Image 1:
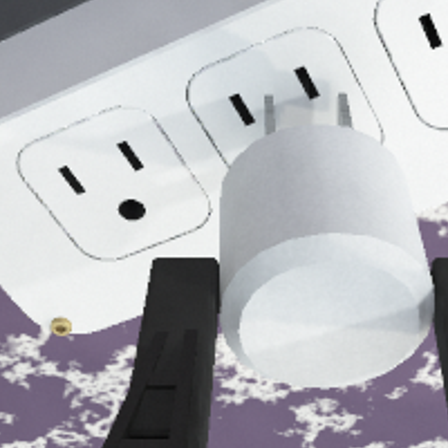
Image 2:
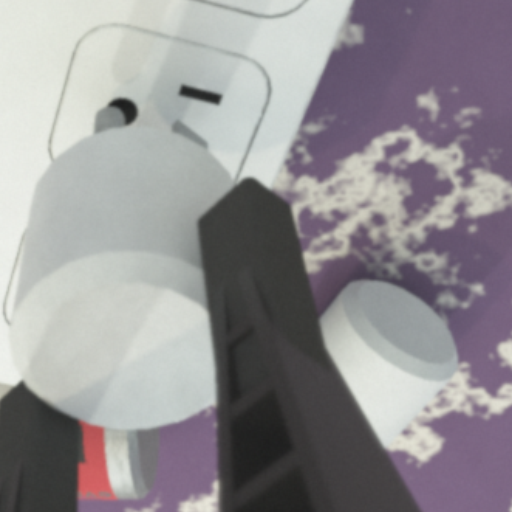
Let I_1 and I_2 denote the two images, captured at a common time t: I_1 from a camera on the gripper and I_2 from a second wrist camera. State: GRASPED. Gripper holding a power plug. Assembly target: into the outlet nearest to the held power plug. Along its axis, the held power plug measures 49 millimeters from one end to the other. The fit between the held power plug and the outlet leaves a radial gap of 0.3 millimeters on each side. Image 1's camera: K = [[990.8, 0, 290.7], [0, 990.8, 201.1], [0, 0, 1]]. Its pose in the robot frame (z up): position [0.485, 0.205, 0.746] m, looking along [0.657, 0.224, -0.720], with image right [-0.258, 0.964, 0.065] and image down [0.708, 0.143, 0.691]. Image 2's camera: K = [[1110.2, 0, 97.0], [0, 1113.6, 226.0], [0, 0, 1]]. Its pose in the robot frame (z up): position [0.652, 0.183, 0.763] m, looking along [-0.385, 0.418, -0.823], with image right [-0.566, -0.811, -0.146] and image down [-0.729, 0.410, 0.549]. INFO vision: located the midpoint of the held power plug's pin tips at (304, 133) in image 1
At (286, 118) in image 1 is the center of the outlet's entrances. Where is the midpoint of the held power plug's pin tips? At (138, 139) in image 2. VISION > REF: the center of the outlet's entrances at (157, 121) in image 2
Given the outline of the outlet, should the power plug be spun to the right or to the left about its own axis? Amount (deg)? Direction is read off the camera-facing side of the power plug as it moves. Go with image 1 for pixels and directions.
25.4 degrees left

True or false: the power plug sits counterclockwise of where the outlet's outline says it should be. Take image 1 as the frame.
False.

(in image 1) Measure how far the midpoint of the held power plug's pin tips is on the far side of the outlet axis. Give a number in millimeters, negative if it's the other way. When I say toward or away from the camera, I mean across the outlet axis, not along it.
1

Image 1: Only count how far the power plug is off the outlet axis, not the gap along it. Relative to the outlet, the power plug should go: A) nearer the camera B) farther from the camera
A

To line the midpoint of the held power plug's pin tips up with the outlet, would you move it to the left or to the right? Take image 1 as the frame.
left

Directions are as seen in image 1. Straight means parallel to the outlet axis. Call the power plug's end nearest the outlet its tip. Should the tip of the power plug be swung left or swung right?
It should be swung right.

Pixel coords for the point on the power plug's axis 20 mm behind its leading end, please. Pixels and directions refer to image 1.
(313, 201)

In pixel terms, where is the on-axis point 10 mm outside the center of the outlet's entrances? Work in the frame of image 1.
(287, 150)

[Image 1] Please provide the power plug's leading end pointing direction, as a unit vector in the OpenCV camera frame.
[-0.06, -0.60, 0.80]

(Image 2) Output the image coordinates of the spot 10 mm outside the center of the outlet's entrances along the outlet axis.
(157, 154)

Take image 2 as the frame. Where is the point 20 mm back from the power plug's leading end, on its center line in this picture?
(134, 216)

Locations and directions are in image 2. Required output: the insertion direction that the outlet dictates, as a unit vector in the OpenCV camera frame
[0.04, -0.58, 0.81]

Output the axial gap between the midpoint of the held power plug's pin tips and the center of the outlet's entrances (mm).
3

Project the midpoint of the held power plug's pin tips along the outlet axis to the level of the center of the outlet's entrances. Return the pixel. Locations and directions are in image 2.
(138, 129)

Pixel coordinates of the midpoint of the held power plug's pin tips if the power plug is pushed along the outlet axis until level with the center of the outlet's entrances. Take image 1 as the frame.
(304, 124)

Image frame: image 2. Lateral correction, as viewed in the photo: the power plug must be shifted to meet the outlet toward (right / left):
Right
